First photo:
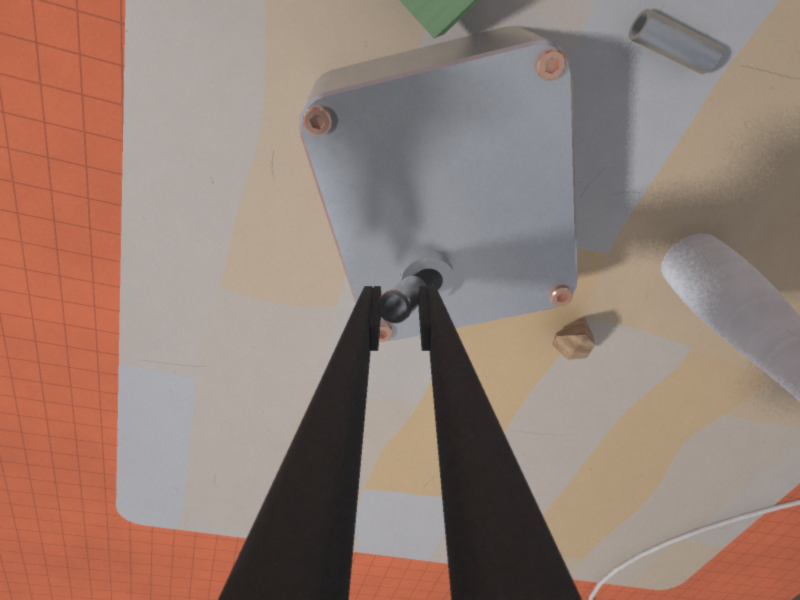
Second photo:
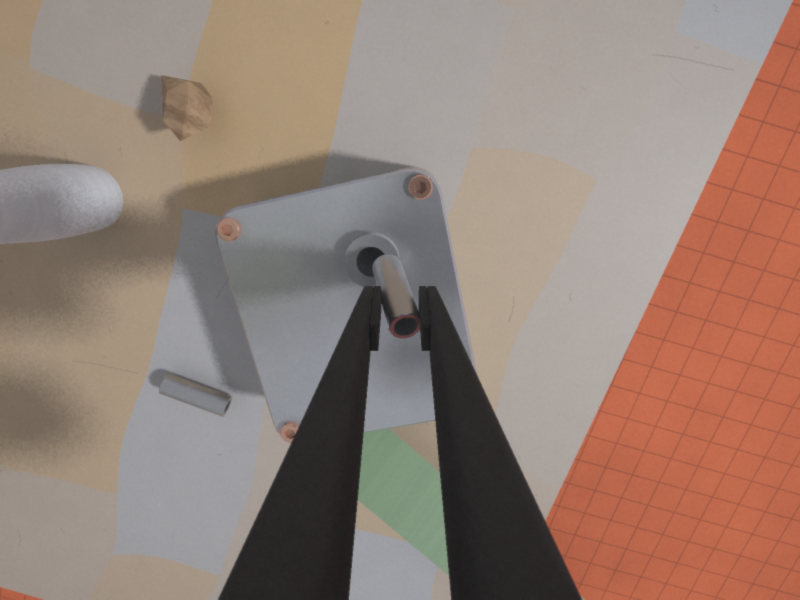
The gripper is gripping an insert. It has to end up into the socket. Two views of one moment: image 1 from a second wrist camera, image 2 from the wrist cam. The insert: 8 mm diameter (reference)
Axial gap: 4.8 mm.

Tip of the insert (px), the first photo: x=412, y=290
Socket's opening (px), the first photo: x=427, y=281
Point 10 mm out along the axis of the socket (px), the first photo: x=431, y=301
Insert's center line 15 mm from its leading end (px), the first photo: x=402, y=299
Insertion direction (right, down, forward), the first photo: [-0.05, -0.56, 0.83]
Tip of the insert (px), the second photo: x=386, y=266
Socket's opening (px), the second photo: x=371, y=262
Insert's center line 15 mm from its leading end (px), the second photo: x=397, y=301
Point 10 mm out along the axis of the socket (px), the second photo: x=367, y=269
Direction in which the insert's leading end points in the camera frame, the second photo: [-0.20, -0.62, 0.76]
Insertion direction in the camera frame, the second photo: [0.05, -0.27, 0.96]
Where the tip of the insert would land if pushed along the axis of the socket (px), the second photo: x=388, y=263
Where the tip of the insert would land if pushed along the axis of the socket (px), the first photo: x=411, y=281
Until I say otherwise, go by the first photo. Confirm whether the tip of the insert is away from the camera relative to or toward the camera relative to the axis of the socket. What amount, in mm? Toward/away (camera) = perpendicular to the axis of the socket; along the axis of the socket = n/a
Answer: 1.0 mm toward
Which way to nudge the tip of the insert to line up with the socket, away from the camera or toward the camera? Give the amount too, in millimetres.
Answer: 1.0 mm away
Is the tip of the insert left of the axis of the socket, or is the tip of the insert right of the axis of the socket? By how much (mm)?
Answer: 4.5 mm left
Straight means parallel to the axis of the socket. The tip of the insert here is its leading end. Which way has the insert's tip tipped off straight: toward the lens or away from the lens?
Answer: Away from the lens, by 26°.
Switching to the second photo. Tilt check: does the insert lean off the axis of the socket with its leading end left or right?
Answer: Left
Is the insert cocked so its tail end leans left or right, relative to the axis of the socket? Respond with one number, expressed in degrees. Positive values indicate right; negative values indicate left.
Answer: 14
